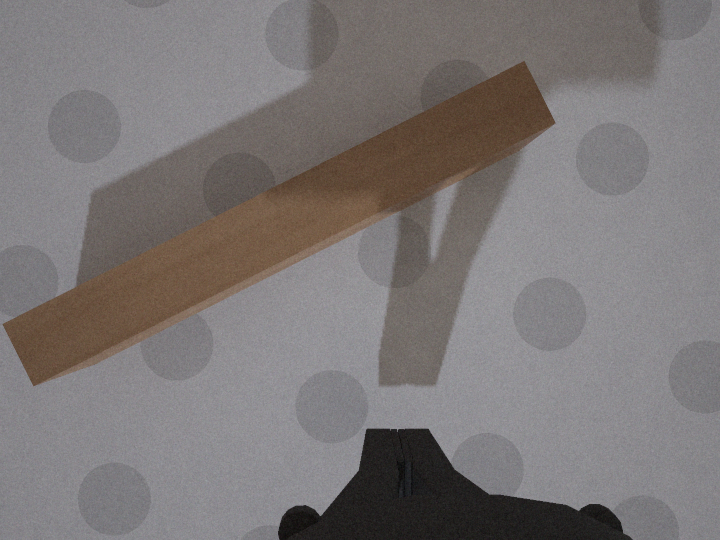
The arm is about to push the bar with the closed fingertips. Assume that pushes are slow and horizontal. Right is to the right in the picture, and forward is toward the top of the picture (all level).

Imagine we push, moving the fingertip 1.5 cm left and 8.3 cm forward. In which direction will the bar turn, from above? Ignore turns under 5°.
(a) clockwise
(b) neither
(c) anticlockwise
c

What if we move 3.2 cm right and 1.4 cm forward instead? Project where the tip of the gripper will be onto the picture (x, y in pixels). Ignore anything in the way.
(513, 394)
